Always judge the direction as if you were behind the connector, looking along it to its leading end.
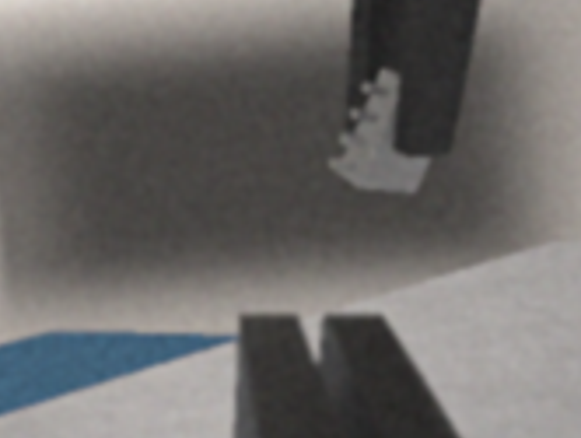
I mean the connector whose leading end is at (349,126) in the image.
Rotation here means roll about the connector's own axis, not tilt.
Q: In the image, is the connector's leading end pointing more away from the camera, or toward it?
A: Toward
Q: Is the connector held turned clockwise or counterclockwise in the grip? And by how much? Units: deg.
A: Counterclockwise, 13°
